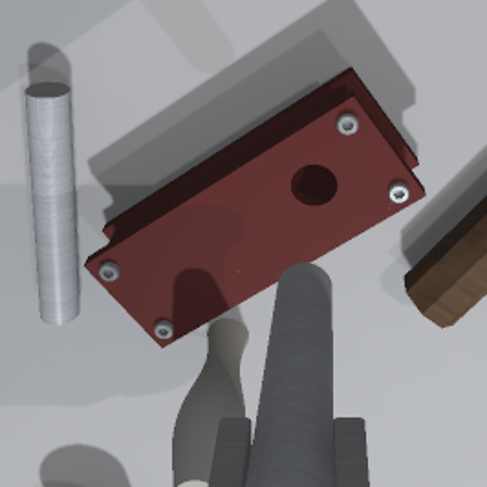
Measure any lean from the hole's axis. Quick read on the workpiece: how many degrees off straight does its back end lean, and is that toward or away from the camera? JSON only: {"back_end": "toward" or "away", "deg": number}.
{"back_end": "toward", "deg": 11.3}

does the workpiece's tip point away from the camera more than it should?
yes

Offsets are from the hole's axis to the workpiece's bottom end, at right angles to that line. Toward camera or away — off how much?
1.7 mm away from the camera.

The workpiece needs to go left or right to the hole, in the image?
Right

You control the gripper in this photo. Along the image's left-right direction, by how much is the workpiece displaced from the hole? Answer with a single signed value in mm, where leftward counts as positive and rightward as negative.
+0.9 mm
